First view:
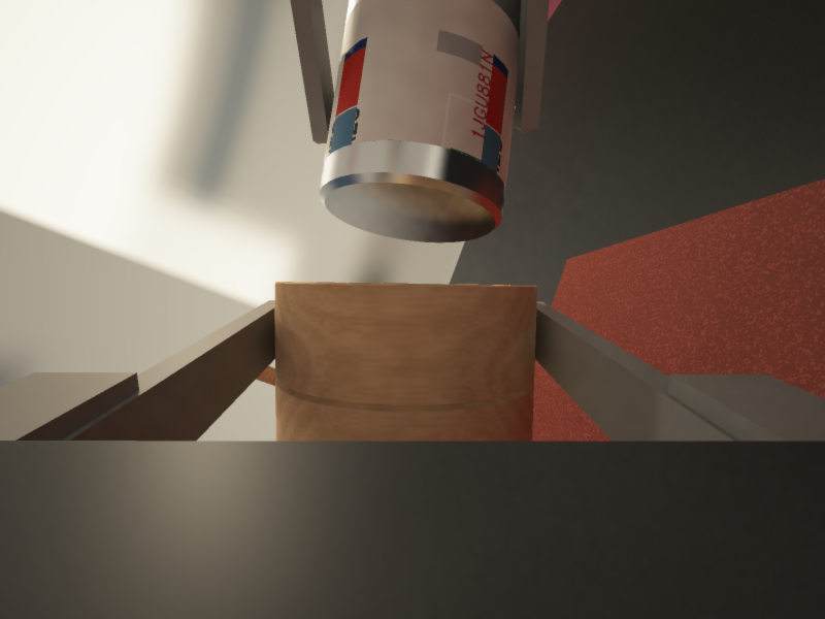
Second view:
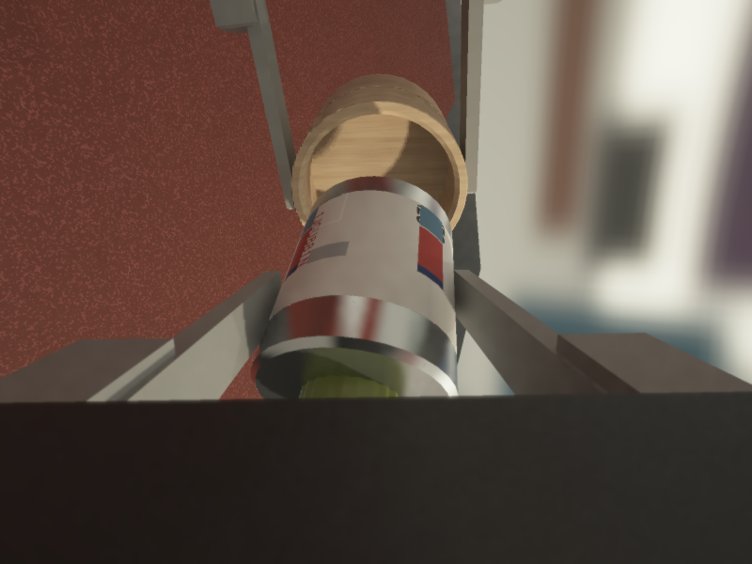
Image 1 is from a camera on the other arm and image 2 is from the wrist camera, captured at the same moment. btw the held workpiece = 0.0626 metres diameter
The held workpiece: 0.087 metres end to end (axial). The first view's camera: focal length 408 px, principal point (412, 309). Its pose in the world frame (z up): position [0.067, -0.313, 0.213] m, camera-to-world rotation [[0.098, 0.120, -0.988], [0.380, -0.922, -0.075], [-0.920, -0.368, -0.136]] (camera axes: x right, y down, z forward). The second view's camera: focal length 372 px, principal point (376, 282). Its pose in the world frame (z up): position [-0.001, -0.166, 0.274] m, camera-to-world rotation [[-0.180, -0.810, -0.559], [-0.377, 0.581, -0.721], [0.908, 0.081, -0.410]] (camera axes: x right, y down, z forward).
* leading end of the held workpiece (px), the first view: (409, 218)
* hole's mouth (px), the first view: (406, 283)
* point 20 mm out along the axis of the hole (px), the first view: (407, 221)
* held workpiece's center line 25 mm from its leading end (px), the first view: (418, 149)
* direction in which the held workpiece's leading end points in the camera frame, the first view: [-0.13, 0.99, -0.10]
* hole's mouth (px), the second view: (379, 195)
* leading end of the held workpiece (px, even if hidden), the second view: (379, 236)
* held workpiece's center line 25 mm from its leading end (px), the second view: (372, 278)
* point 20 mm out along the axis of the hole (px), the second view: (378, 216)
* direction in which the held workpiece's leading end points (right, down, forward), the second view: [0.11, -0.74, 0.67]
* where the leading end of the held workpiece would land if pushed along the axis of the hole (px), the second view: (379, 212)
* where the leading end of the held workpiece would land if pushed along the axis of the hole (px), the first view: (408, 283)

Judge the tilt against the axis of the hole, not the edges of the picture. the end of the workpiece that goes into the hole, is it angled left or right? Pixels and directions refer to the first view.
left

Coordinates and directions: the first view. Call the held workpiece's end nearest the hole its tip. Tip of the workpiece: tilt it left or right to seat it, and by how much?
Right by 6.7°

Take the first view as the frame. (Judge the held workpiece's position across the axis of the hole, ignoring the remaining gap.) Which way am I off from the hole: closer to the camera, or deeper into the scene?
Deeper into the scene.

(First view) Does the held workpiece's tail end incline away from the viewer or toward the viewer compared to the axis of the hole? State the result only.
away

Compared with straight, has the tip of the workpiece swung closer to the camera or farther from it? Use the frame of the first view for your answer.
closer
